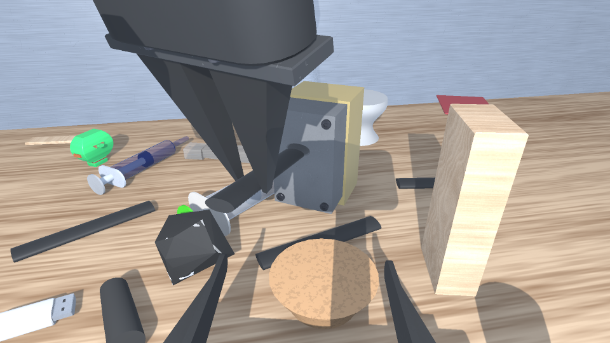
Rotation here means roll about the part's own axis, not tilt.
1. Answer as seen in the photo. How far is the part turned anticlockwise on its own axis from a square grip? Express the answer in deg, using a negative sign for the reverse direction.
4
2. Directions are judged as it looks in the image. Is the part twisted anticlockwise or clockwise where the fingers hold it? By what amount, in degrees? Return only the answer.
4 degrees anticlockwise
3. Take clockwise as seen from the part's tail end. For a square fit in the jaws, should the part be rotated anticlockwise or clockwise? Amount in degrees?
4 degrees clockwise
